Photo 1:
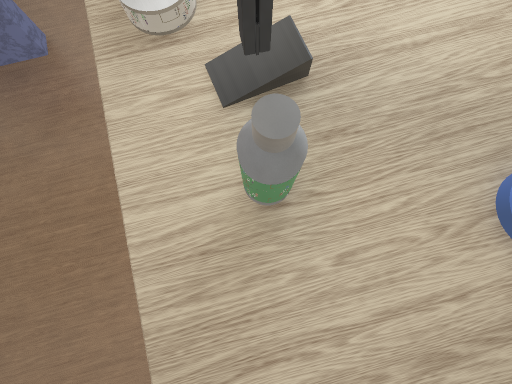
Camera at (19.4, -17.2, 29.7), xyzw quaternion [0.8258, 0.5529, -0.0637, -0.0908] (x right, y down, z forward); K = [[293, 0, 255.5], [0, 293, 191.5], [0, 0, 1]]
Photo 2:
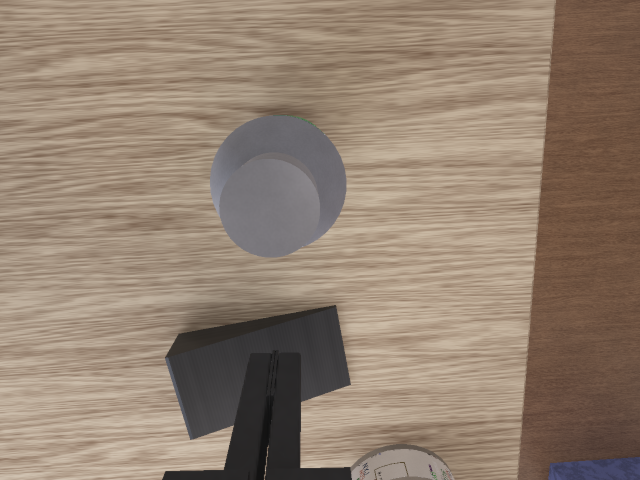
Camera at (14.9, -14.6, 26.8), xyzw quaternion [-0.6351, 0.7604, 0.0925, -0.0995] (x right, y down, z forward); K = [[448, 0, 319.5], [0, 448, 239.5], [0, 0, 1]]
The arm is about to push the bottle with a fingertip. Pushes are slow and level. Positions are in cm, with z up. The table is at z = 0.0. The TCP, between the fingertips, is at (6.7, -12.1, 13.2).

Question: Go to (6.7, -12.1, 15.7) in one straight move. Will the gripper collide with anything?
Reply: No
